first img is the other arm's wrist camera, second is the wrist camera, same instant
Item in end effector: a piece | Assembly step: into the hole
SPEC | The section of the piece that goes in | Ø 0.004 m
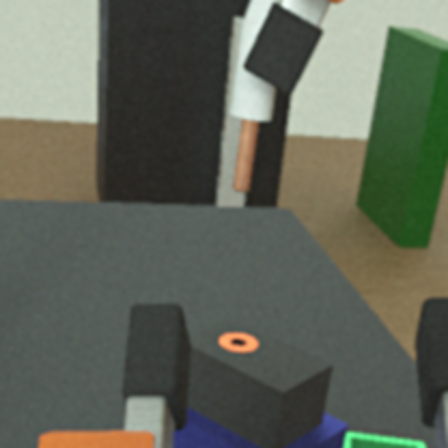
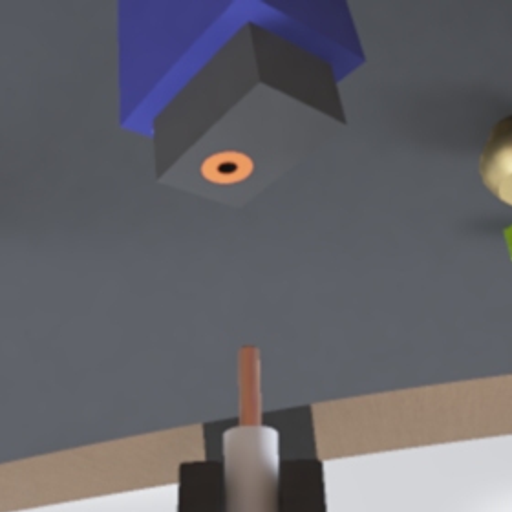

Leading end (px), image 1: (240, 191)
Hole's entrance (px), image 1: (238, 342)
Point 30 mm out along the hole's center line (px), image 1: (250, 239)
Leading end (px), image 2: (248, 348)
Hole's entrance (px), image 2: (227, 167)
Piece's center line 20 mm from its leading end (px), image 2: (250, 444)
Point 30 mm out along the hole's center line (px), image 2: (241, 284)
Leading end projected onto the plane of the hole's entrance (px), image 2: (228, 178)
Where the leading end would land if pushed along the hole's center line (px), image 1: (224, 340)
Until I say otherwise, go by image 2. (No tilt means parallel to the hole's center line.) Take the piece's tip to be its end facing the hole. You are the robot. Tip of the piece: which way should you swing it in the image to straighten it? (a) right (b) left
b
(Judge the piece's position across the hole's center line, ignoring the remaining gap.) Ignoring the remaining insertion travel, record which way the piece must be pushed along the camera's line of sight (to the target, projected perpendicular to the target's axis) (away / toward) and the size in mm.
Toward, 4.1 mm
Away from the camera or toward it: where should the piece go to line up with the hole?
Toward it
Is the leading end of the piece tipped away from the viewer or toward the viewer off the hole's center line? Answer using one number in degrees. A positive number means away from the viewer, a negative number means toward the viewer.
2
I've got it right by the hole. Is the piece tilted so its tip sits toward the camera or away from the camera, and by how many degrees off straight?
Tip away from the camera, 2°
